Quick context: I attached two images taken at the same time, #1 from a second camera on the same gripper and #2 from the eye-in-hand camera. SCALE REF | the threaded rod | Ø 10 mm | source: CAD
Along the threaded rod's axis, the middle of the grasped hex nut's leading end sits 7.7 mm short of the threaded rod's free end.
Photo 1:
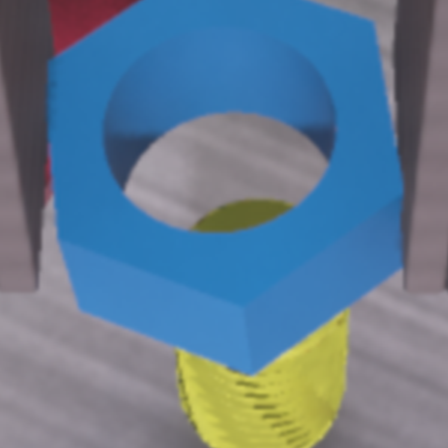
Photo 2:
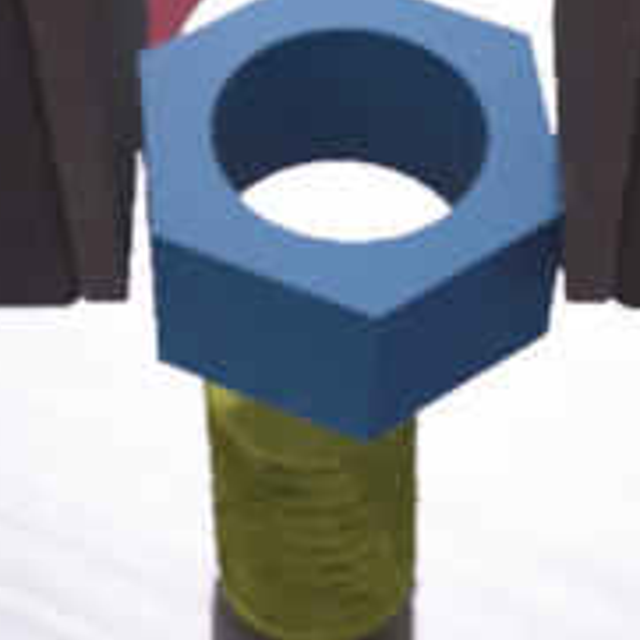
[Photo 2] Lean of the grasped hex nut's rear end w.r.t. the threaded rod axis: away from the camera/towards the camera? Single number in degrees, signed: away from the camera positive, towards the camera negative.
0
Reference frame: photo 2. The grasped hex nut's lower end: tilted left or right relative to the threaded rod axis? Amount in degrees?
Left, 3°
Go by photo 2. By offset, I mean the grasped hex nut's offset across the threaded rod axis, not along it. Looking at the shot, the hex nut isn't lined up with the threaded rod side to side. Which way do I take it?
Left
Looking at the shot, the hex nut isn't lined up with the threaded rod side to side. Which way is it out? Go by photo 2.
Right
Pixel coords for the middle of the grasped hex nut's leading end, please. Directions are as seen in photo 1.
[230, 208]
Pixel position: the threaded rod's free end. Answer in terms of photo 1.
[260, 276]
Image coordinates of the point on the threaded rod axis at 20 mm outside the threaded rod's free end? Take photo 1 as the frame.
[257, 91]
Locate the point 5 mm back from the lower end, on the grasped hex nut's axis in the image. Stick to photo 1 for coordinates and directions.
[224, 162]
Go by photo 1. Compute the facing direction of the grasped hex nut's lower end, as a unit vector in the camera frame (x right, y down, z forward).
[0.07, 0.49, 0.87]
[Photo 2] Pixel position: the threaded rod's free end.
[310, 366]
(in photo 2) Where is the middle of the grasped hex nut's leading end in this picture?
[341, 263]
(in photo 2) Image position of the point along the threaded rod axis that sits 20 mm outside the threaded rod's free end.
[301, 57]
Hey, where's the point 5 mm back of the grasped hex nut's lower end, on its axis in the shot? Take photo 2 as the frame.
[346, 186]
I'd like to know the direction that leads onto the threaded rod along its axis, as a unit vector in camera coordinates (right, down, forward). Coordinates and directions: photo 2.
[0.01, 0.68, 0.74]
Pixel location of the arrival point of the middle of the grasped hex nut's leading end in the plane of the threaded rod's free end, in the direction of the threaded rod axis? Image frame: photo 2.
[343, 371]
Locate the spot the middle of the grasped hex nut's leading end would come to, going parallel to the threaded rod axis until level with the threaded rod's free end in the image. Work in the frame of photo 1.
[233, 271]
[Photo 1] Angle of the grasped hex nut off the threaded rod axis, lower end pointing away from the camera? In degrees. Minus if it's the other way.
0
